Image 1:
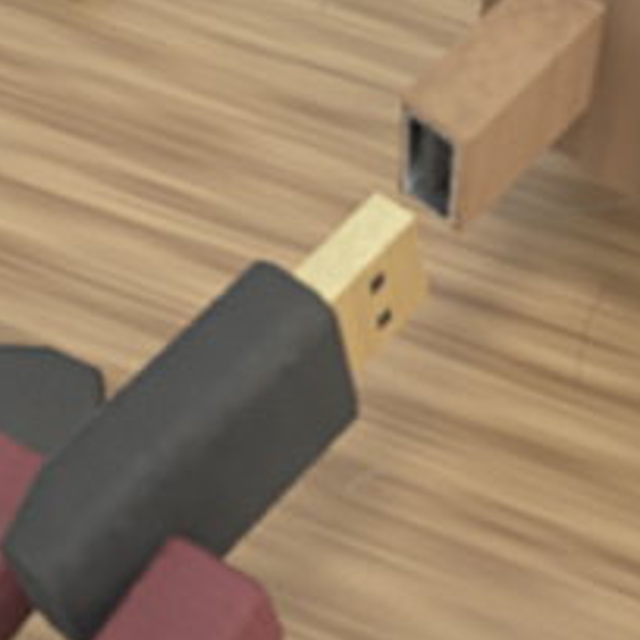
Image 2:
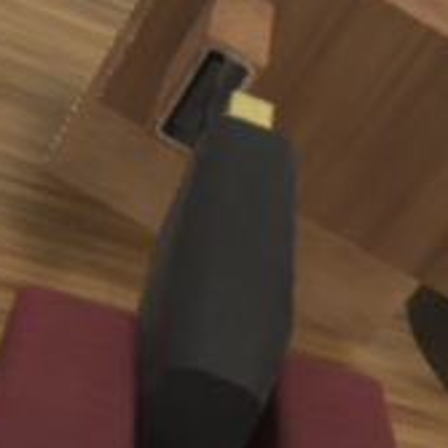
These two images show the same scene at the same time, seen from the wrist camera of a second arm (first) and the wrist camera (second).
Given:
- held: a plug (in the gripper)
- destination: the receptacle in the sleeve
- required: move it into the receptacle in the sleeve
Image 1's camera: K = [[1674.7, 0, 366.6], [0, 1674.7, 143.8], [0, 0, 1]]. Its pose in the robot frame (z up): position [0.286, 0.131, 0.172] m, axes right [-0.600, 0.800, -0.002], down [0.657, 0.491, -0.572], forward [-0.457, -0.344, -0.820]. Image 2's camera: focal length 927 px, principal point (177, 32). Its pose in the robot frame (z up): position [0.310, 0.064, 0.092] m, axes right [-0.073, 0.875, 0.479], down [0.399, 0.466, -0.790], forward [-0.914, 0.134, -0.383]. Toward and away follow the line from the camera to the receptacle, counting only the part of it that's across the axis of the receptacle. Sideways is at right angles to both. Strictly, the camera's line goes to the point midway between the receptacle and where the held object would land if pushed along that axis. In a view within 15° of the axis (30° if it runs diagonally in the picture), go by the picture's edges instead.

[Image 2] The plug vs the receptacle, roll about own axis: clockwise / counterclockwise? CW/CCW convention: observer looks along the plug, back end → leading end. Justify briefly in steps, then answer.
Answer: Across its leading end, its midline runs from (213, 136) to (253, 151)
Matched to the receptacle, that would run from (215, 133) to (251, 153)
So it's rolled about 9° counterclockwise
So: counterclockwise

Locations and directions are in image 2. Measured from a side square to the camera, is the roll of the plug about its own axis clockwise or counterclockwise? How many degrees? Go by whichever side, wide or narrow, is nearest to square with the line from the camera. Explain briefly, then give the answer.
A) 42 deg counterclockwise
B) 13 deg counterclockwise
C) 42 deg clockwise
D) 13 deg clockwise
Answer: Across its leading end, its midline runs from (213, 136) to (253, 151)
Square to the camera, that would run from (212, 139) to (254, 147)
So it's rolled about 13° clockwise
So: D

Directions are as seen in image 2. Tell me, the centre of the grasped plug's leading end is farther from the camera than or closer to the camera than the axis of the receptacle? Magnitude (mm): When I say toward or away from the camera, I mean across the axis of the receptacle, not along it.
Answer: farther, 0.1 mm
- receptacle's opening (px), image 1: (429, 168)
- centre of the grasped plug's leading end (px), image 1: (404, 245)
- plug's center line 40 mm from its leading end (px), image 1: (67, 582)
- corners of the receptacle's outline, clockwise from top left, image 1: (408, 112), (455, 144), (449, 222), (406, 191)
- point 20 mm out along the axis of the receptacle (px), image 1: (280, 315)
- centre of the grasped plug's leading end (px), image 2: (233, 143)
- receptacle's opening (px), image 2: (204, 101)
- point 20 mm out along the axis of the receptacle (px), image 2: (181, 191)
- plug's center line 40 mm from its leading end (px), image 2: (186, 426)
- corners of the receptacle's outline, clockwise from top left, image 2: (211, 46), (251, 69), (196, 152), (158, 131)
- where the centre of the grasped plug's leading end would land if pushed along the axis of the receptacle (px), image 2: (239, 109)
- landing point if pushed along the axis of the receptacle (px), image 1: (464, 184)
